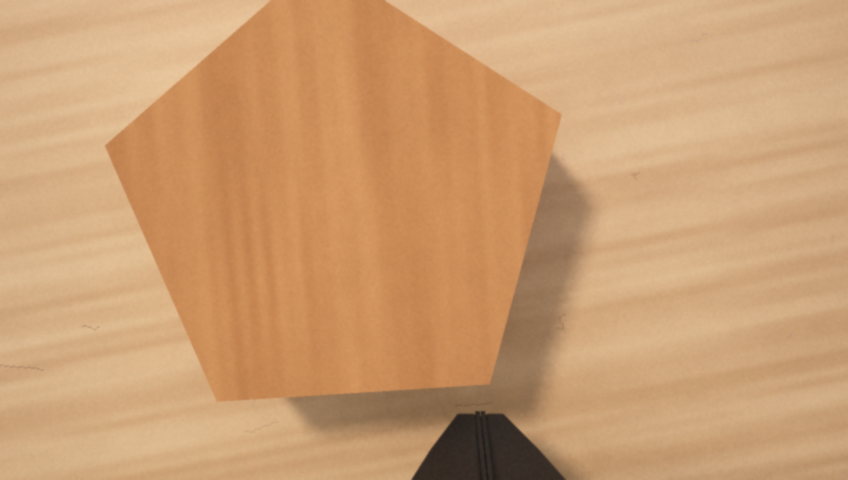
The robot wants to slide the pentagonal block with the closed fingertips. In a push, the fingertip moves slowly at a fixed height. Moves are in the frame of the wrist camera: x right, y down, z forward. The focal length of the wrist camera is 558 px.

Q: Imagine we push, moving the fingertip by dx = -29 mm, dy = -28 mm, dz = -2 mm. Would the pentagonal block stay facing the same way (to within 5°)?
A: No
